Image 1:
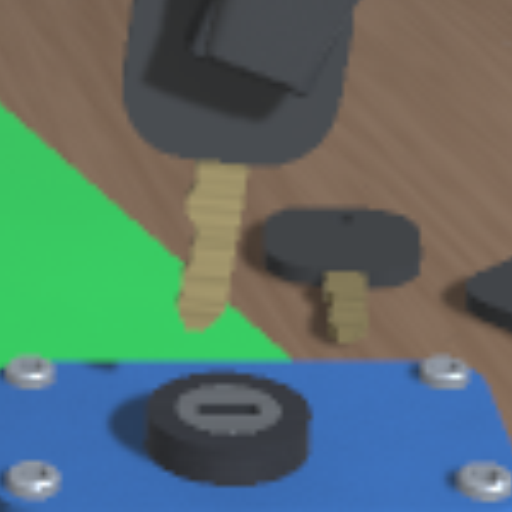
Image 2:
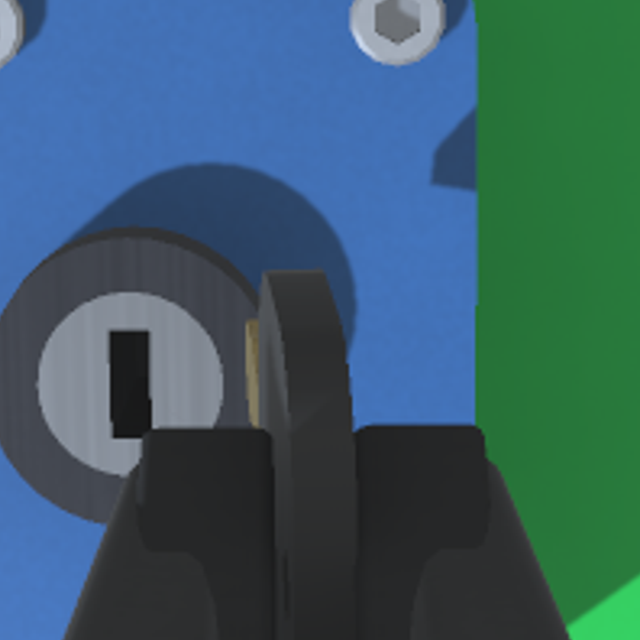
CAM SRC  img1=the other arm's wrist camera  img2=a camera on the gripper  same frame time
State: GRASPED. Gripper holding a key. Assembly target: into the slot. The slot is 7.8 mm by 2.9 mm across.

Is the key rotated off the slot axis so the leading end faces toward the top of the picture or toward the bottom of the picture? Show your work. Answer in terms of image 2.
Leading end at (262, 344)
30 mm back along its center line: (296, 494)
If it were straight, that would be at (241, 439)
The difference has a component of 55.0 px toward the bottom of the picture
At about 16.92 px/mm, that's 55.0 / 16.92 = 3.3 mm
Its tail end leans asin(3.3 / 30) = 6° that way, so its leading end points toward the top of the picture
Final answer: Up
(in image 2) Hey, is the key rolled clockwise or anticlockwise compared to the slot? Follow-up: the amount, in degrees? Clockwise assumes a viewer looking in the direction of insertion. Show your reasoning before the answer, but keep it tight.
Across its leading end, its midline runs from (245, 345) to (278, 344)
Matched to the slot, that would run from (245, 345) to (278, 344)
So it's rolled about 0°
Final answer: 0°
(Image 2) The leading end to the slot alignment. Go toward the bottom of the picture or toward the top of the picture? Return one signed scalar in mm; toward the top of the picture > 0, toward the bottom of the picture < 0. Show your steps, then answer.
Leading end at (262, 344), slot at (130, 384)
Gap along the axis ≈ 6.7 mm
Pushed straight in, it lands at (265, 327)
Its miss has a component of 60.1 px toward the top of the picture
Scale that way ≈ 14.07 px/mm
Offset = 60.1 / 14.07 = 4.3 mm
Final answer: -4.3
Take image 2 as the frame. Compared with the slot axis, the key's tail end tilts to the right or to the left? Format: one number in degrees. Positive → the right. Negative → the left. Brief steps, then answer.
Leading end at (262, 344)
30 mm back along its center line: (296, 494)
If it were straight, that would be at (241, 439)
The difference has a component of 55.0 px to the right
At about 17.29 px/mm, that's 55.0 / 17.29 = 3.2 mm
Its tail end leans asin(3.2 / 30) = 6° that way, so its leading end points to the left
Final answer: 6
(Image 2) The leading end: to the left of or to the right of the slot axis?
Right
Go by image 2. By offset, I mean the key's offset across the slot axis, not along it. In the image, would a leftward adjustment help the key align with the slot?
Yes
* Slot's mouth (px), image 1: (228, 409)
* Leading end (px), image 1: (193, 327)
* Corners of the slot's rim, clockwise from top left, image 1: (196, 403), (258, 403), (260, 414), (198, 414)
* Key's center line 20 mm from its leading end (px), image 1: (216, 179)
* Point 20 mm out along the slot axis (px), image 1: (236, 265)
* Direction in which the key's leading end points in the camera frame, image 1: [-0.10, 0.92, 0.38]
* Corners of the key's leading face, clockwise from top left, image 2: (245, 329), (278, 328), (279, 359), (245, 360)
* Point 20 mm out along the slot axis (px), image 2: (104, 445)
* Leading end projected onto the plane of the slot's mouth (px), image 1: (191, 374)
